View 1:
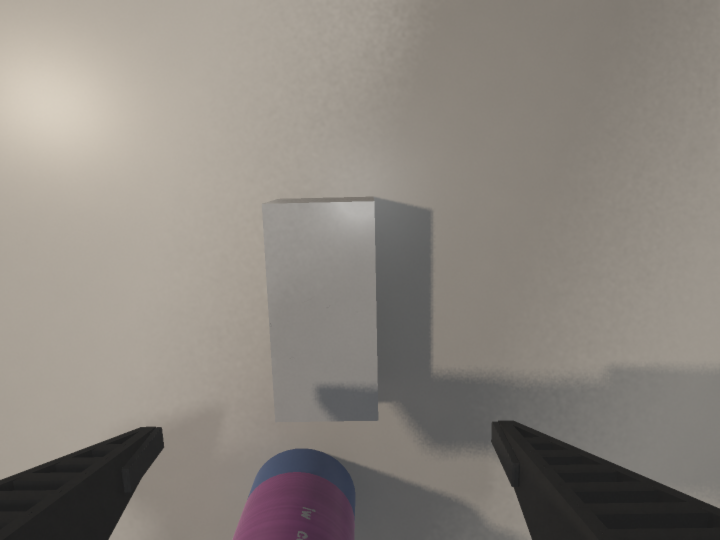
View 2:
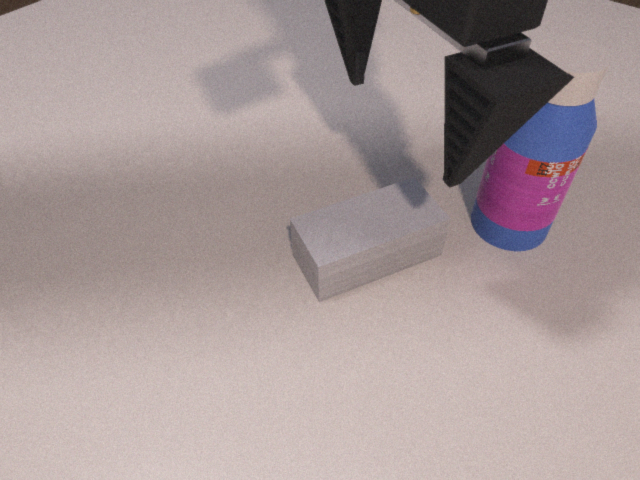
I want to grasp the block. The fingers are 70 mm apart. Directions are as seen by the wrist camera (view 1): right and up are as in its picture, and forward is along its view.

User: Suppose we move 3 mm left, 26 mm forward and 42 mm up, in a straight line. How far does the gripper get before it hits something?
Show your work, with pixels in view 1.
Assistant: Path of the gripper's tip: [326, 434] to [322, 245]
Height above the table: 71 mm to 37 mm
Nothing is in the way.
Answer: All the way
